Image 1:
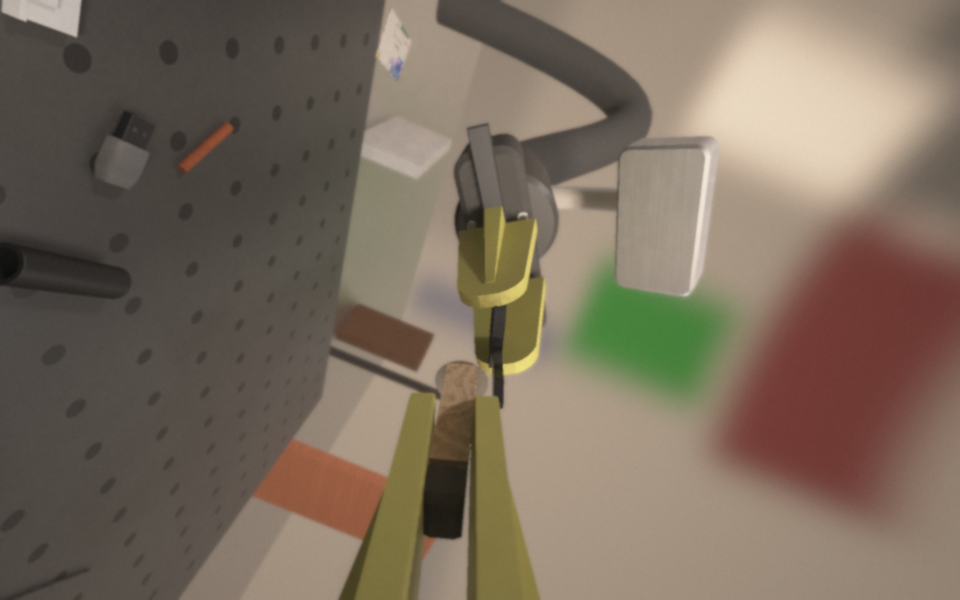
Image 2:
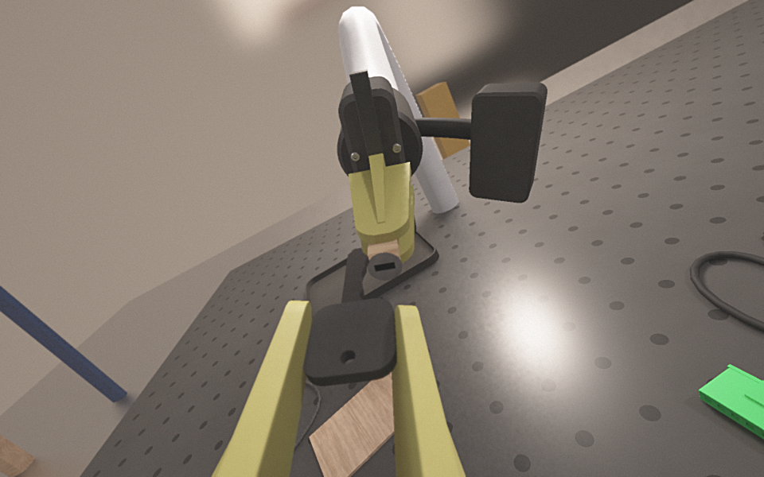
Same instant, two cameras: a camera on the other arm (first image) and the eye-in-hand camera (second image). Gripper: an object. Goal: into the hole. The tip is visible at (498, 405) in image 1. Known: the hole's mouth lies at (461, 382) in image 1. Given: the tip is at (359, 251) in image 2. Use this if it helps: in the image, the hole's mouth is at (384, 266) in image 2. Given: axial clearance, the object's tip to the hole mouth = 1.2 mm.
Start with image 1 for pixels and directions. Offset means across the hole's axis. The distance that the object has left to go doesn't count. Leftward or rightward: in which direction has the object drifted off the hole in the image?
Rightward

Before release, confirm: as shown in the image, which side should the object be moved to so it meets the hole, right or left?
Left

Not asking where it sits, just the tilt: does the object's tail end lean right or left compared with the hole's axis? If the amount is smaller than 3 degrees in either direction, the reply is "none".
none

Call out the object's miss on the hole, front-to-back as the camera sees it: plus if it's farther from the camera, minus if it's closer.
+7.8 mm

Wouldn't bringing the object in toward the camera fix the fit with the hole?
Yes

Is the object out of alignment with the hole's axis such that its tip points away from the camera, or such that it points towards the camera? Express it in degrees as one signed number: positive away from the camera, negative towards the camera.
-1

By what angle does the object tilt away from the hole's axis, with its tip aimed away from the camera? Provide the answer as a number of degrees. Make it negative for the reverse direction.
-1

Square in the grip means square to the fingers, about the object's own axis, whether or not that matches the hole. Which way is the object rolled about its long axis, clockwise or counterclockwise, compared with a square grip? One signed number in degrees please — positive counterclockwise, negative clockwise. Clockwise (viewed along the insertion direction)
16
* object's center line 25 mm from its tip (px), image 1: (497, 350)
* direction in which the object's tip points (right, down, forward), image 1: [-0.03, 0.47, -0.88]
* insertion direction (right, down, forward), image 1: [-0.05, 0.48, -0.87]
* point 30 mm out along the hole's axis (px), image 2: (387, 325)
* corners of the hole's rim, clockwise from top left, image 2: (373, 265), (394, 261), (395, 268), (375, 271)
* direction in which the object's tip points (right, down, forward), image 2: [0.00, -0.56, 0.83]
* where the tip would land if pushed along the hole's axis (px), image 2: (359, 249)
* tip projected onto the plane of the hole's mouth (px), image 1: (498, 408)
